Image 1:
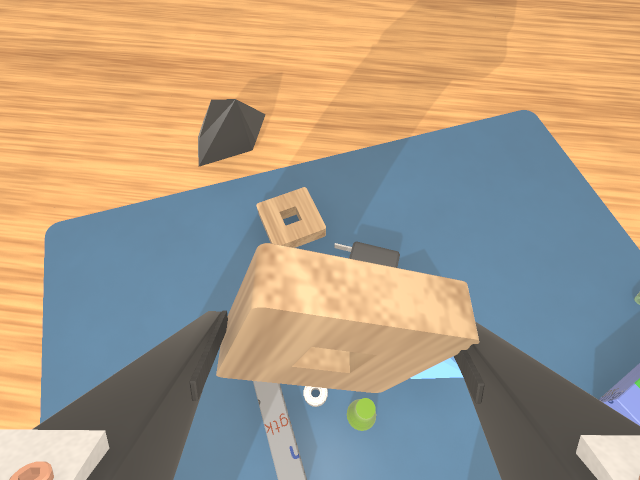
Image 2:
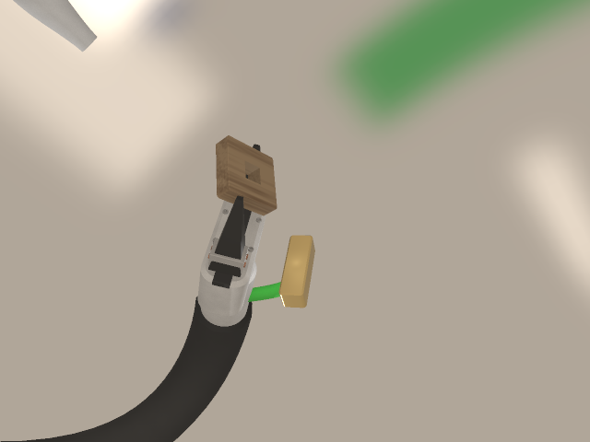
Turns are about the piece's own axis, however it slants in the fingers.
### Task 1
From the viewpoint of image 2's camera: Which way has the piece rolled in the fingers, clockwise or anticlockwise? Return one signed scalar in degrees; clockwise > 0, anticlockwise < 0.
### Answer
-20

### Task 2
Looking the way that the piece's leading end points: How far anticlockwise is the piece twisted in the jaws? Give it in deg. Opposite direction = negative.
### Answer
-20
